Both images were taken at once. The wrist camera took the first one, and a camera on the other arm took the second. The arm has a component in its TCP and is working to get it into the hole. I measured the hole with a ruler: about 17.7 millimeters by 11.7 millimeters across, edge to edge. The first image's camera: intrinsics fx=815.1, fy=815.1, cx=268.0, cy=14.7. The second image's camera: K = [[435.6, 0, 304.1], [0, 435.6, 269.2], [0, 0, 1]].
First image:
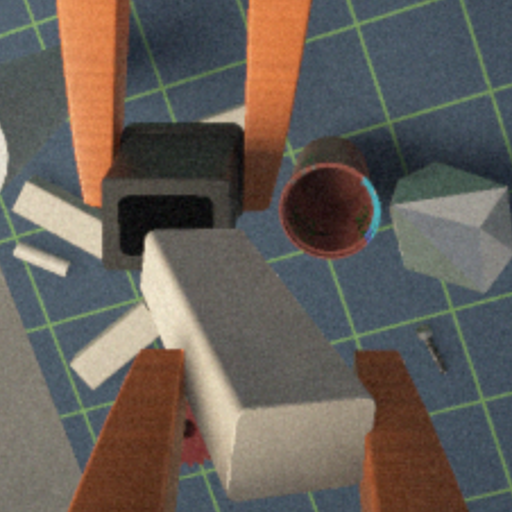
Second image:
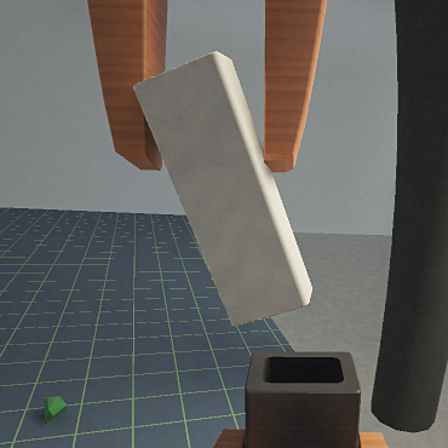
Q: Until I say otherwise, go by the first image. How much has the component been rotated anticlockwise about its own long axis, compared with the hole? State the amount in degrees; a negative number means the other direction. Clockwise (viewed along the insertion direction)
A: -7
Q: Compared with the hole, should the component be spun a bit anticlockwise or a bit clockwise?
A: anticlockwise
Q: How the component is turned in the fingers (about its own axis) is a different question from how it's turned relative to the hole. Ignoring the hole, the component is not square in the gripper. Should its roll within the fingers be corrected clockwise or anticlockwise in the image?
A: Anticlockwise
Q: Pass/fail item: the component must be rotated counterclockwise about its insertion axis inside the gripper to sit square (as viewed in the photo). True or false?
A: True
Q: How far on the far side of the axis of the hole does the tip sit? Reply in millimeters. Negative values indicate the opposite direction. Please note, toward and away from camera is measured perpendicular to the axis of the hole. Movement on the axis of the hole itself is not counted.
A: -1.8
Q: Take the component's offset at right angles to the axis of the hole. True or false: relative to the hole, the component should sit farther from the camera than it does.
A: True
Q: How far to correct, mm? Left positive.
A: 6.2 mm
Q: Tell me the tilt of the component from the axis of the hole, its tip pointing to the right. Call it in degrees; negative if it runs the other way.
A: -19
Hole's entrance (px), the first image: (166, 225)
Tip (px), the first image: (193, 260)
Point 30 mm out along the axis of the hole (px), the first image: (140, 306)
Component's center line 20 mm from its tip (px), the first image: (228, 320)
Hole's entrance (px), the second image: (302, 369)
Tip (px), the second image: (273, 306)
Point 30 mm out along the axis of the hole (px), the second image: (304, 237)
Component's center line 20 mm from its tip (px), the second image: (239, 218)
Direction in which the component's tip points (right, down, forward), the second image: [0.32, 0.91, 0.25]
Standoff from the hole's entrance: 14.9 mm
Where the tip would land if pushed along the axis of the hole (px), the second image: (273, 369)
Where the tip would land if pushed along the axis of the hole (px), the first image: (201, 224)
